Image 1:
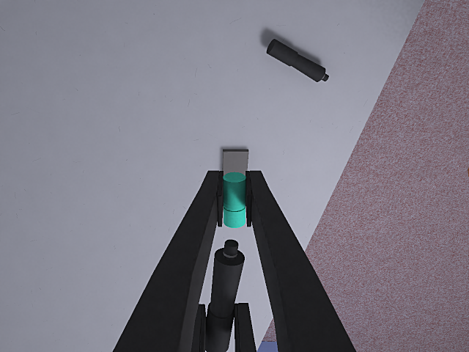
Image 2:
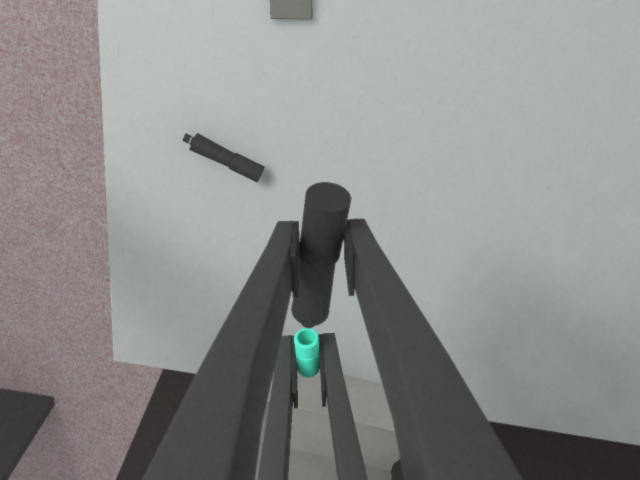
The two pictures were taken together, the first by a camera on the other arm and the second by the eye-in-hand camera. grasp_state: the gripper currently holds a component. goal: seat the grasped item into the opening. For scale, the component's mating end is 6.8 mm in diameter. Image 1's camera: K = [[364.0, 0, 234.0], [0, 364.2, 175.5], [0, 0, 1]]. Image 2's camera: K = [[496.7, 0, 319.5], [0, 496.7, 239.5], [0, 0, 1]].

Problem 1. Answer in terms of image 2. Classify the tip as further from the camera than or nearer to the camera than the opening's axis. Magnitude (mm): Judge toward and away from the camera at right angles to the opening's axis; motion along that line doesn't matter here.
0 mm
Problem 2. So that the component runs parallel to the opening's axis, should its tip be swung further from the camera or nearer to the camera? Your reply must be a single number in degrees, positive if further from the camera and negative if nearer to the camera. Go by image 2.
-1
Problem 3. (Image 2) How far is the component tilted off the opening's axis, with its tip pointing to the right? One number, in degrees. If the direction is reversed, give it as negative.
-8
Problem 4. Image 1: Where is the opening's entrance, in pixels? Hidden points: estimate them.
[234, 222]
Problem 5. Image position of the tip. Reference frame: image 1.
[231, 243]
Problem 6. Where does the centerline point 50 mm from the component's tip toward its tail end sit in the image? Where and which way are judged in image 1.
[219, 322]
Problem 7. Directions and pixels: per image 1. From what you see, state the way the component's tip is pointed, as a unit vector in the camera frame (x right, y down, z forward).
[0.14, -0.92, -0.38]
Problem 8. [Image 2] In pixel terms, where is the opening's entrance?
[306, 337]
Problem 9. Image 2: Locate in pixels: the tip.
[308, 321]
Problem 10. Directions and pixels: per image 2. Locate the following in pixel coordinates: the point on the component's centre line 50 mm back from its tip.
[322, 232]
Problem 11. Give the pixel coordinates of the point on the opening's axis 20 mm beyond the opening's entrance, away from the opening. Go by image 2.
[304, 307]
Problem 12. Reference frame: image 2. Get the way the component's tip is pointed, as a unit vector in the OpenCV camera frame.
[-0.11, 0.71, 0.70]
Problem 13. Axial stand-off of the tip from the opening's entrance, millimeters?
11 mm
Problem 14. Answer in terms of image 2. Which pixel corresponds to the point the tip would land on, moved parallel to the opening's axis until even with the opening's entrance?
[309, 337]
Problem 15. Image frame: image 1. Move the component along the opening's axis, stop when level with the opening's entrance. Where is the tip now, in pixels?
[231, 223]
